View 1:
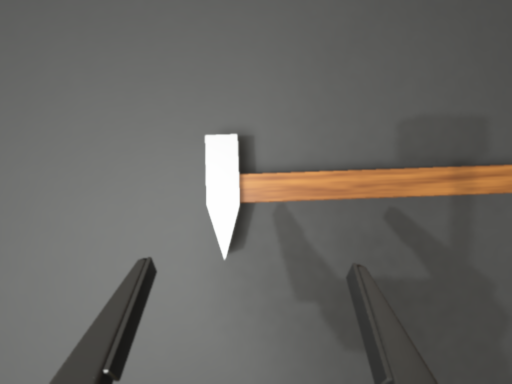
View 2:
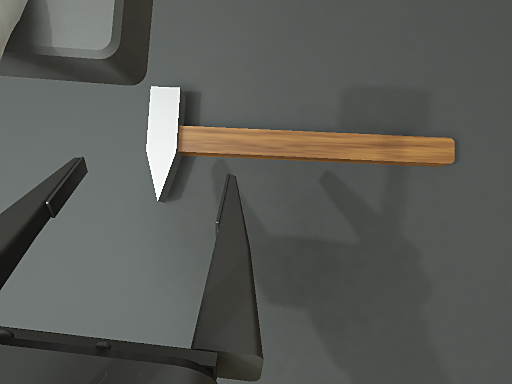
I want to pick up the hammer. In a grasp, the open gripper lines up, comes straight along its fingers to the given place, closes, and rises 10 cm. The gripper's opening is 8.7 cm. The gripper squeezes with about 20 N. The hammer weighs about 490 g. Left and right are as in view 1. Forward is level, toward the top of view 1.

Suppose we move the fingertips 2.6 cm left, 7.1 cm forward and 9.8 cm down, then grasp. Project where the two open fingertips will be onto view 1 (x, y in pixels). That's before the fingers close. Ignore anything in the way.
[170, 154] and [274, 158]

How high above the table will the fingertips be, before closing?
2.1 cm

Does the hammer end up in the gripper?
Yes.

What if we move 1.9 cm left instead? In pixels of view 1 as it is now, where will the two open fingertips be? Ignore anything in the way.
[111, 264] and [306, 270]

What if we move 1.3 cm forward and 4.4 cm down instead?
[182, 228] and [322, 233]
